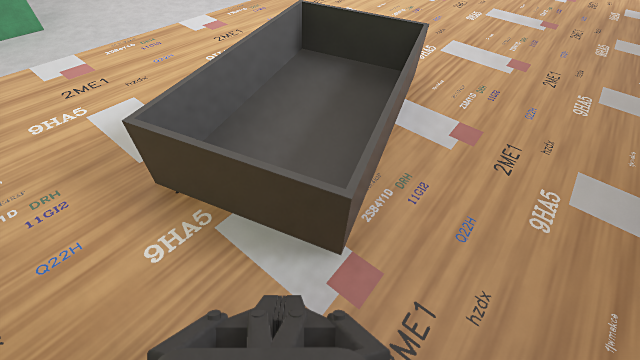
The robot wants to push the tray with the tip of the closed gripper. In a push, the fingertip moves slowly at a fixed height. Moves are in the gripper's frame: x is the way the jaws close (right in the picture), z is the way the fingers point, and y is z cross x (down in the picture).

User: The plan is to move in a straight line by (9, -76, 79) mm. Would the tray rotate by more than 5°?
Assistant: No.

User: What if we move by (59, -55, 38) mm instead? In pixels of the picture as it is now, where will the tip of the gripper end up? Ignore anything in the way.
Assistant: (397, 182)

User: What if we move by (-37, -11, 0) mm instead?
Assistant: (193, 292)
